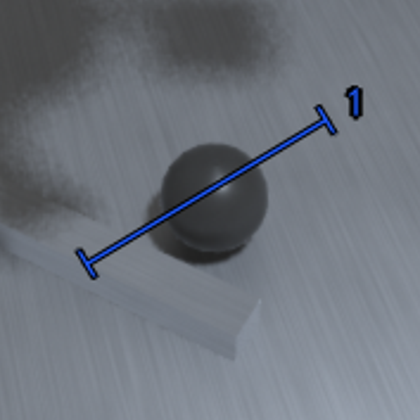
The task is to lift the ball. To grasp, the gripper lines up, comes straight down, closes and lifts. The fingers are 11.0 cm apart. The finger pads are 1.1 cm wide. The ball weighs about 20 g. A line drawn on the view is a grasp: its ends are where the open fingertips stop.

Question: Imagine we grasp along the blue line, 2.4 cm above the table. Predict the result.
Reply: It's held firmly, and lifts cleanly.
